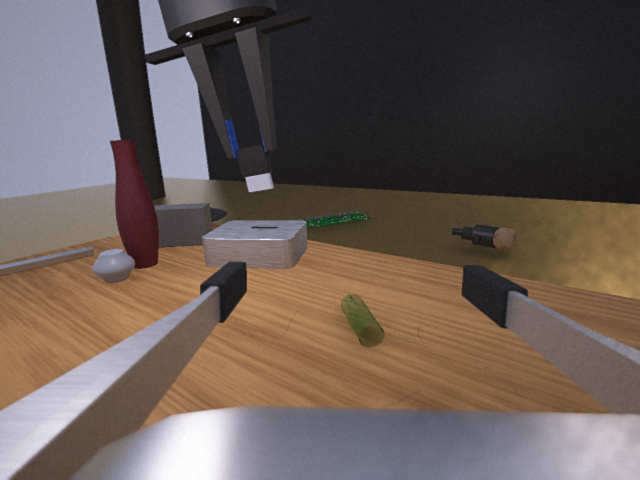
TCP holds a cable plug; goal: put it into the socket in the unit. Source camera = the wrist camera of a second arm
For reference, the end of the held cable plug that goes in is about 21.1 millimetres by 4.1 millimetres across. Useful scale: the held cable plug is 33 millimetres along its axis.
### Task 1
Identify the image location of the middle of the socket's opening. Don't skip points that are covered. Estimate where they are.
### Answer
(264,227)
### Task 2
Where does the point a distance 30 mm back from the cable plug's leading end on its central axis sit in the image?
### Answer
(251,150)
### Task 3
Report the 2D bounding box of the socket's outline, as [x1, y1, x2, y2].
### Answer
[250, 226, 278, 228]
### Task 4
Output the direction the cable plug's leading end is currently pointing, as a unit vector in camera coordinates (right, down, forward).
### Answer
[0.19, 0.95, 0.25]
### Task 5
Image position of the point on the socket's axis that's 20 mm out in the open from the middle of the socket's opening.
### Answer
(262,202)
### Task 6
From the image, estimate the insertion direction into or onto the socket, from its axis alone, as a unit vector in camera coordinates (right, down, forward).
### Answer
[0.05, 0.96, 0.28]
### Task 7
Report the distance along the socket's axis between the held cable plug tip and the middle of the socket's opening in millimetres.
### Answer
31 mm
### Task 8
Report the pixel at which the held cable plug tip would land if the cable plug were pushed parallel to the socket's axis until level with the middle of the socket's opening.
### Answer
(264,229)
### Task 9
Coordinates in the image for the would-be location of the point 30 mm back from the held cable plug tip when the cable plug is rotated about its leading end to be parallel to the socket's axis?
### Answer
(257,149)
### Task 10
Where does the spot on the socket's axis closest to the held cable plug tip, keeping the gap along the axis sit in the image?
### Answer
(261,189)
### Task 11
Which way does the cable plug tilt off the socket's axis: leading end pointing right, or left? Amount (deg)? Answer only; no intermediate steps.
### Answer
right, 8°
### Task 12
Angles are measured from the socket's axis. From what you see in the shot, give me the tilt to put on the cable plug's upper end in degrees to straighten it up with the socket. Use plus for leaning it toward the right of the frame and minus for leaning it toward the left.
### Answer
8°
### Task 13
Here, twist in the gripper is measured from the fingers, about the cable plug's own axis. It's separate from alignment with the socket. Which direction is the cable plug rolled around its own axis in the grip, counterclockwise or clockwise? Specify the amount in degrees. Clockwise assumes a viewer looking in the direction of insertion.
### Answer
clockwise, 9°
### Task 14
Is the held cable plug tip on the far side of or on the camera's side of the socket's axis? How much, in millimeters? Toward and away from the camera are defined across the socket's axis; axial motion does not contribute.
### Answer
Can't tell exactly from this view: probably between 8 mm to the camera's side and 6 mm to the far side. I'd look again from closer, or from another side.
